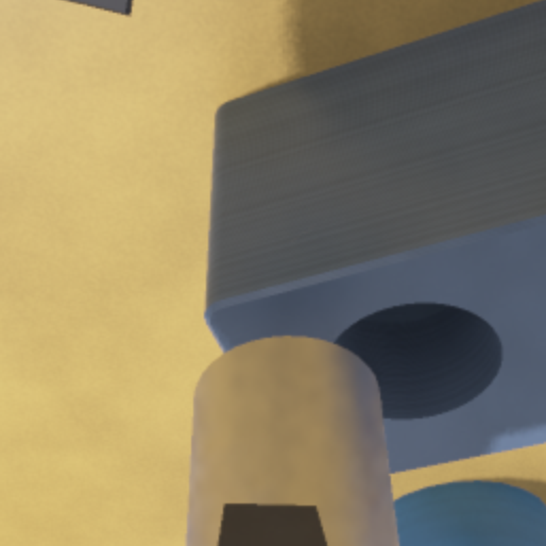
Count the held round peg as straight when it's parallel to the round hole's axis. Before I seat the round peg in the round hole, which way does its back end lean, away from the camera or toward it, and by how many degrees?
Toward the camera, by 2.0 degrees.
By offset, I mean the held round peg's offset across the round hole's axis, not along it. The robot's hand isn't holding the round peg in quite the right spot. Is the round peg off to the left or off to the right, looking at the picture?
It's off to the left.
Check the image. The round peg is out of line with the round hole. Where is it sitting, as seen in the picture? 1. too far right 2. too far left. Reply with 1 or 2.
2
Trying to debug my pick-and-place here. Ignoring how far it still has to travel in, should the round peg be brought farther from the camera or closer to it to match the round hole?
Farther
